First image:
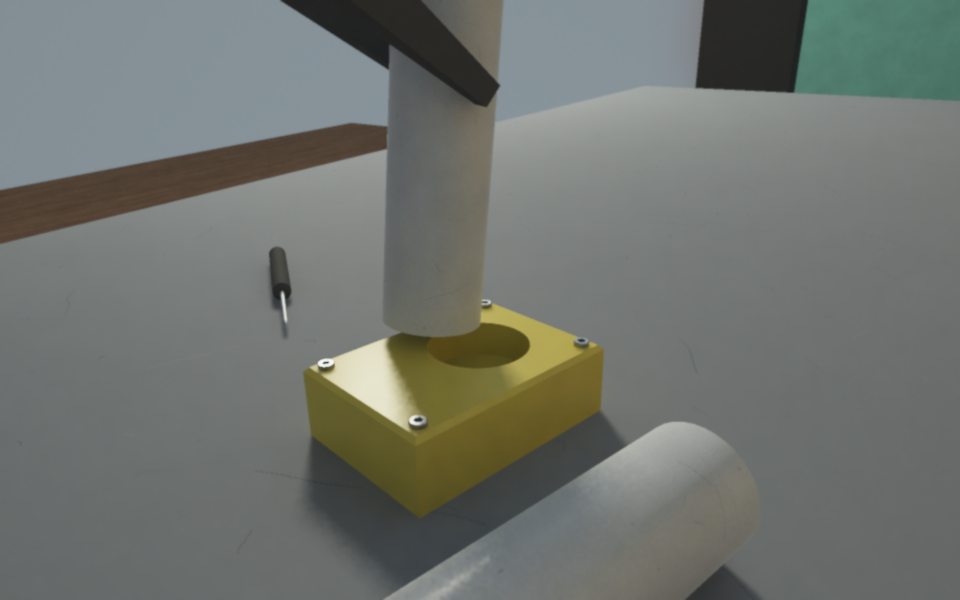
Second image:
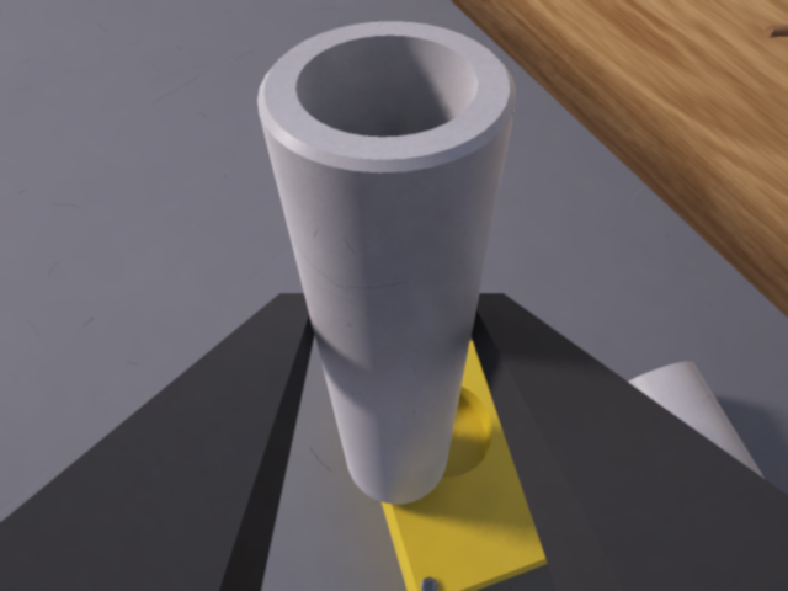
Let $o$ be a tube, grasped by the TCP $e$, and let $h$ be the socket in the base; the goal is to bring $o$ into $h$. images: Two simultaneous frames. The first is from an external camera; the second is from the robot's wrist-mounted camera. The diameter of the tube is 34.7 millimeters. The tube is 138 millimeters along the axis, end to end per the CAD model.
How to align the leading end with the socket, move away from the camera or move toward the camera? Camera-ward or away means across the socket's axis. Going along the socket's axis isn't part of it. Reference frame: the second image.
away
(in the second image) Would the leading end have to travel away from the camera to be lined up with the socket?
yes
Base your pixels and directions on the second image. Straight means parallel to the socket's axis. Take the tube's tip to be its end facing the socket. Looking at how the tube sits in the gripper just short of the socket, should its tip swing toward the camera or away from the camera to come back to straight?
Its tip should swing 5° away from the camera.
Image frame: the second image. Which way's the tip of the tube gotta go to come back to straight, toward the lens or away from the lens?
Away
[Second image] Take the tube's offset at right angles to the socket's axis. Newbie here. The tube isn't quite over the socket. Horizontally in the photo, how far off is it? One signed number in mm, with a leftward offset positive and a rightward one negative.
+13.4 mm
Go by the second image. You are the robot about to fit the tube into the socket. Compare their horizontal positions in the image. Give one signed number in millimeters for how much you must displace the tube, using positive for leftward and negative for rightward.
-13.4 mm
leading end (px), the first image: (431, 319)
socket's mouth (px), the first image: (478, 343)
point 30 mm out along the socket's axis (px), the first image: (477, 260)
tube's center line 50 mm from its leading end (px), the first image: (438, 177)
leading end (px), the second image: (396, 452)
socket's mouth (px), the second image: (443, 427)
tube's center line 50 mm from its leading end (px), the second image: (394, 385)
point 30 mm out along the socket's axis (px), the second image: (454, 399)
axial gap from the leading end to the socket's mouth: 4.3 mm
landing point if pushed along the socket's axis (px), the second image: (396, 455)
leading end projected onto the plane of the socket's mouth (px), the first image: (432, 330)
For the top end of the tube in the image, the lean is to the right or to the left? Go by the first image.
right
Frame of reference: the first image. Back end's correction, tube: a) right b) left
b
